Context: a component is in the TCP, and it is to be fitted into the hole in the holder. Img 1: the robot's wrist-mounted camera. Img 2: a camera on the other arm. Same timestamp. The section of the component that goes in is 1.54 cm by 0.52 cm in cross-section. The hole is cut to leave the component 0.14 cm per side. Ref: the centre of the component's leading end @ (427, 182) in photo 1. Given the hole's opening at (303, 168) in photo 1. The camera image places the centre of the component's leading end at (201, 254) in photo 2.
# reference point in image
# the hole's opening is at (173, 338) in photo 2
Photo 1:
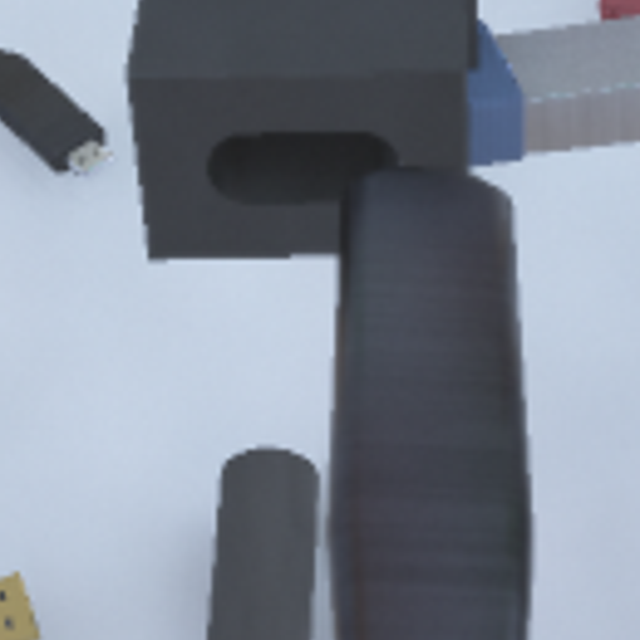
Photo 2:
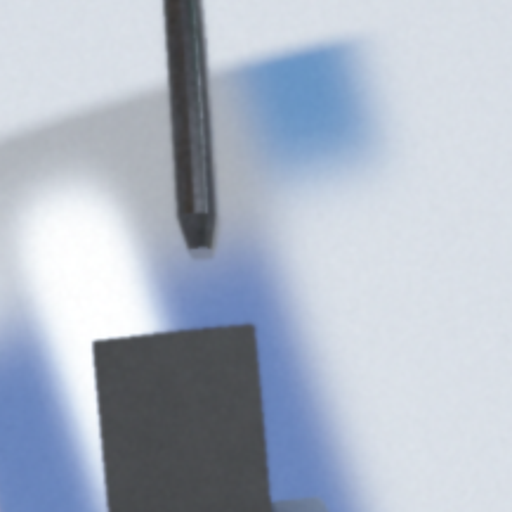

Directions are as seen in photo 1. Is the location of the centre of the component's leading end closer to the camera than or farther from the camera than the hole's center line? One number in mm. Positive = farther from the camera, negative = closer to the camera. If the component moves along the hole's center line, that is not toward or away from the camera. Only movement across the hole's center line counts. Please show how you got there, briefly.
Photo 1: leading end at (427, 182), hole at (303, 168)
Photo 2: leading end at (201, 254), hole at (173, 338)
Let g be the gap along the axis, d the offset away from photo 1's camera, and s the offset to the right in photo 1
s ≈ 11.4 mm
In photo 1 it looks 0.4 mm out along the axis: 0.55 g + 0.84 d - 0.04 s = 0.4
In photo 2 it looks 10.9 mm out along the axis: 1.0 g + 0.07 s = 10.9
Solving: g = 10.1 mm, d = -5.6 mm
Answer: -5.6
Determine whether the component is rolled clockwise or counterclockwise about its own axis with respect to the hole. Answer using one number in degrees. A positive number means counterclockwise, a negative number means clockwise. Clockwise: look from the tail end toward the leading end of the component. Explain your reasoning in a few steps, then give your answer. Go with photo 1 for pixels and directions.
Across its leading end, its midline runs from (376, 179) to (478, 186)
Matched to the hole, that would run from (376, 183) to (478, 181)
So it's rolled about 6° clockwise
Answer: -6
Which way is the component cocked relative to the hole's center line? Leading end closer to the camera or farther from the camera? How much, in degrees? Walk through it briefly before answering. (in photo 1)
If it were straight, the component would be seen about 34° from end-on
It's seen about 31° from end-on
Its tail end leans 34 - 31 = 3° closer to the camera, so its leading end points farther from the camera
Answer: Farther, 3°
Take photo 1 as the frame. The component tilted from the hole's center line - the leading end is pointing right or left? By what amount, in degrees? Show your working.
Leading end at (427, 182)
50 mm back along its center line: (430, 529)
If it were straight, that would be at (430, 551)
The difference has a component of 0.9 px left
At about 13.49 px/mm, that's 0.9 / 13.49 = 0.1 mm
Its tail end leans asin(0.1 / 50) = 0° that way
Answer: 0°
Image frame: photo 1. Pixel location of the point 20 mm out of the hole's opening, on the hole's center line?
(295, 291)
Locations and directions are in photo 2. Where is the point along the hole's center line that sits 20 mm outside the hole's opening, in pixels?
(160, 206)
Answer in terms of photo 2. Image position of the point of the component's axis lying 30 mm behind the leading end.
(187, 49)
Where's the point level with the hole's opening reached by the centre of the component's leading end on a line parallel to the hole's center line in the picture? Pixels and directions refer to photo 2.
(209, 329)
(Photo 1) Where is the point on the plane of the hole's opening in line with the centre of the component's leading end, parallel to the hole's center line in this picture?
(426, 123)
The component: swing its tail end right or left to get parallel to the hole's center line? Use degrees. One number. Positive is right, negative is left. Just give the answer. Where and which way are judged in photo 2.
-3
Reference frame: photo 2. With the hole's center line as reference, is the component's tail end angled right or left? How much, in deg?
Right, 3°
